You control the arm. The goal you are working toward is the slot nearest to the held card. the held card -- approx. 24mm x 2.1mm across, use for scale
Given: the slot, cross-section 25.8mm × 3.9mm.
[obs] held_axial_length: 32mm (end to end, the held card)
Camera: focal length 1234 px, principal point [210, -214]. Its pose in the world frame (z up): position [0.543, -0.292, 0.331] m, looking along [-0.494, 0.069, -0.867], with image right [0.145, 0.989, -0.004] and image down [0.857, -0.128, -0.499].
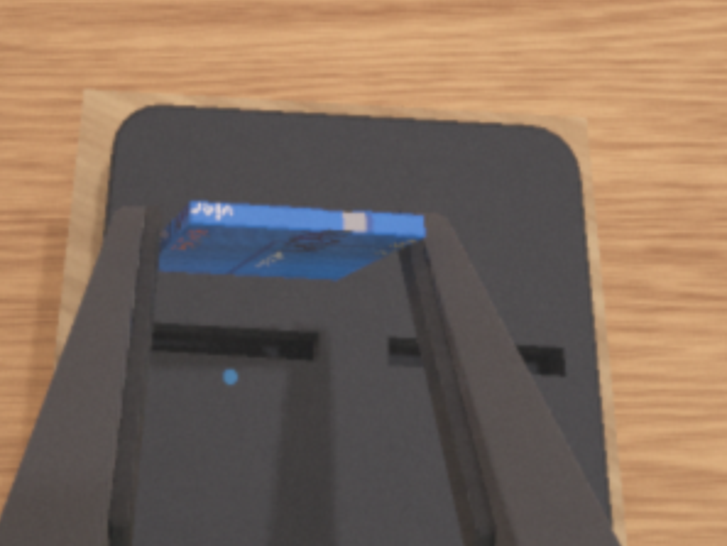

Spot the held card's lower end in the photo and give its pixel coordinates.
[240, 266]
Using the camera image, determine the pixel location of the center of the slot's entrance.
[231, 341]
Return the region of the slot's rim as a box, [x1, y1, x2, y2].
[143, 321, 319, 361]
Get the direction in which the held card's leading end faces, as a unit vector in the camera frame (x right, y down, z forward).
[-0.19, 0.48, 0.86]
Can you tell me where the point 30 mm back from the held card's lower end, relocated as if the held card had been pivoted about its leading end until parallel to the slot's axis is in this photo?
[245, 217]
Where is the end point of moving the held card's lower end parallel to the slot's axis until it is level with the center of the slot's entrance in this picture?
[235, 309]
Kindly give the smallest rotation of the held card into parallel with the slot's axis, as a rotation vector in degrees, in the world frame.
[11, -2, 0]
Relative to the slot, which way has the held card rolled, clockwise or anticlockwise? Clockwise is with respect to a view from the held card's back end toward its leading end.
Anticlockwise
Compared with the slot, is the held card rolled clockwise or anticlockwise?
Anticlockwise
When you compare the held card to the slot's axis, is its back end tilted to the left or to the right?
Right
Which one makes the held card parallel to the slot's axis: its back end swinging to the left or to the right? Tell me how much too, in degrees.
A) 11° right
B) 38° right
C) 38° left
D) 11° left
D
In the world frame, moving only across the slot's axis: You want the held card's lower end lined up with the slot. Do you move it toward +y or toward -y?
-y
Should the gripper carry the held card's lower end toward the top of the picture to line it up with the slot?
No
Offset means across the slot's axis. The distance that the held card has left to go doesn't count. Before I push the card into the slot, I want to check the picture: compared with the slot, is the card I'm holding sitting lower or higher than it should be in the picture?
higher
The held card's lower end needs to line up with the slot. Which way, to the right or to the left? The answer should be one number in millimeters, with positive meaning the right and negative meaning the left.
-0.6
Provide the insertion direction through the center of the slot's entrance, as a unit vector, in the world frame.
[0.00, 0.00, -1.00]
